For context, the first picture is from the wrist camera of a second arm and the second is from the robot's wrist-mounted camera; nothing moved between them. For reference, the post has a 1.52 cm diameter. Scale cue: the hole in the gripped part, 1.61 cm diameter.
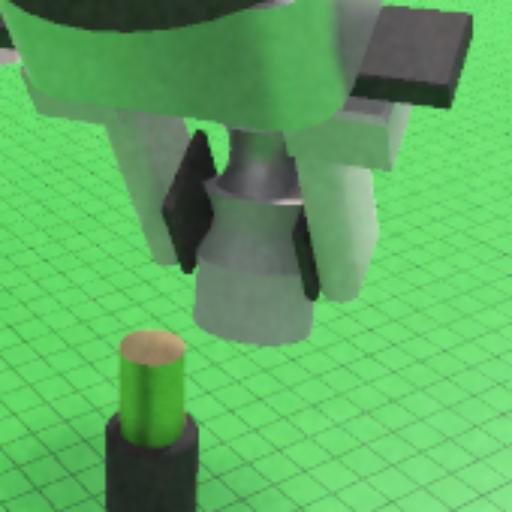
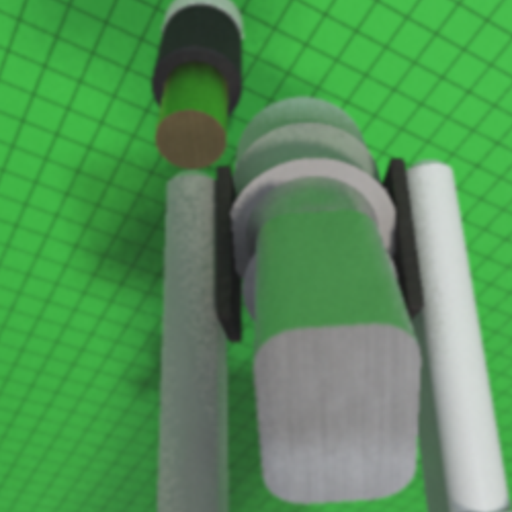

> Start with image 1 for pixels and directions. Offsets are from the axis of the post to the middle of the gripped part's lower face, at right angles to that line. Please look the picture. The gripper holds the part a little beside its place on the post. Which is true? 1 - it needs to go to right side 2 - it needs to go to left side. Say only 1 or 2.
2

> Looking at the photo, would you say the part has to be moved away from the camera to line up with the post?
Yes

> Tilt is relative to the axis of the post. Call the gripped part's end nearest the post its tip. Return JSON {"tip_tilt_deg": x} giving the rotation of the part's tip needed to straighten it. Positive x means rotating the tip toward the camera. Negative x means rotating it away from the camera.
{"tip_tilt_deg": -11.5}

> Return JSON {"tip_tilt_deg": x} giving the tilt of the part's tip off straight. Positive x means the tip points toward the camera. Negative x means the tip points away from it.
{"tip_tilt_deg": 11.5}

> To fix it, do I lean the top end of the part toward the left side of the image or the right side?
Left side
